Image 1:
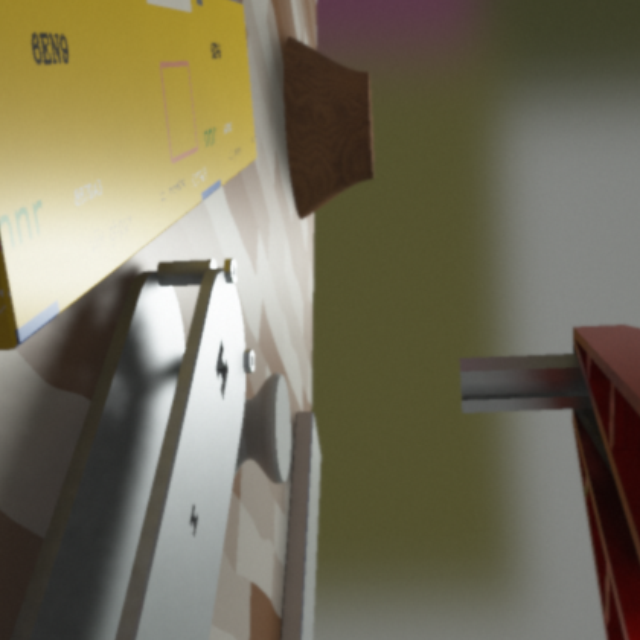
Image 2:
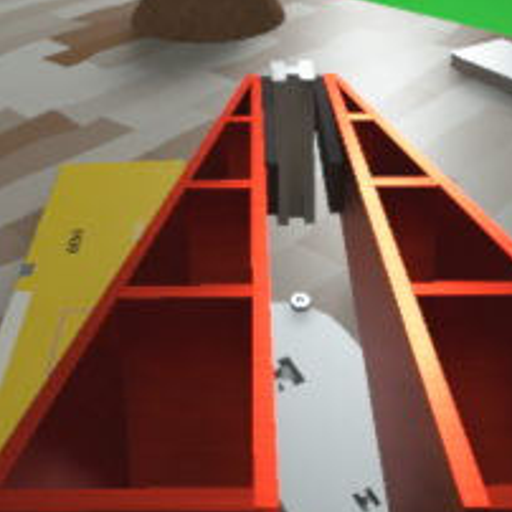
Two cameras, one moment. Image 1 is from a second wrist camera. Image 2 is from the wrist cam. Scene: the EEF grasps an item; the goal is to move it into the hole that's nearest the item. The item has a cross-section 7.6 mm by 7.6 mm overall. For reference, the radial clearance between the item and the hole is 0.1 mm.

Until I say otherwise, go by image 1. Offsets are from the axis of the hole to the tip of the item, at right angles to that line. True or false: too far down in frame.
True
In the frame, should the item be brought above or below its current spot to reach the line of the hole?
Above
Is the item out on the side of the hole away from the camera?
No
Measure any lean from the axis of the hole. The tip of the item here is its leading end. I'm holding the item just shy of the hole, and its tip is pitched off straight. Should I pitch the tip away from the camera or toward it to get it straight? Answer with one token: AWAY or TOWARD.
TOWARD
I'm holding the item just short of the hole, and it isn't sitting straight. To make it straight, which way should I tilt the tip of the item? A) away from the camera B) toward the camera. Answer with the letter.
B
